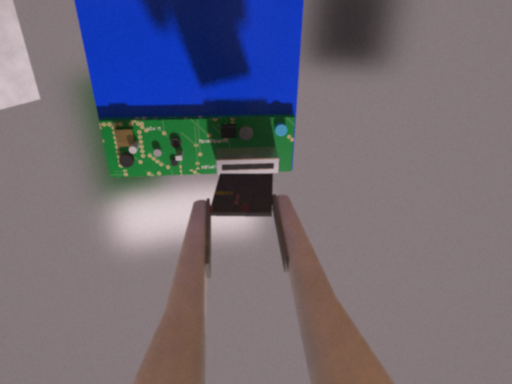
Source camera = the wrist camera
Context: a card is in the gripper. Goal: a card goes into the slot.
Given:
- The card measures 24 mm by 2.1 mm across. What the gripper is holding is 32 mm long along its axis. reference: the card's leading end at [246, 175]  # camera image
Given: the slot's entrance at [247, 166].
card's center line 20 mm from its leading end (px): [242, 198]
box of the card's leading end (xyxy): [220, 173, 272, 177]
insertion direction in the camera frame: [-0.09, -0.50, 0.86]
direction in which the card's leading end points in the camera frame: [0.05, -0.51, 0.86]
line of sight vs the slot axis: 26°
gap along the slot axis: 10 mm
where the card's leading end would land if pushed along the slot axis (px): [245, 166]
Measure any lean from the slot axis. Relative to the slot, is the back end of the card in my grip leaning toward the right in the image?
No
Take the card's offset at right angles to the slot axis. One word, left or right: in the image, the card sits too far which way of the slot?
left
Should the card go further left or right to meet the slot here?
right
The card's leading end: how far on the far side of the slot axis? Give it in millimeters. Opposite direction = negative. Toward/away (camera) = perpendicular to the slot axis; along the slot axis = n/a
-1
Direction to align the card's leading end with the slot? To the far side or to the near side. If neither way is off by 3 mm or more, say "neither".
neither
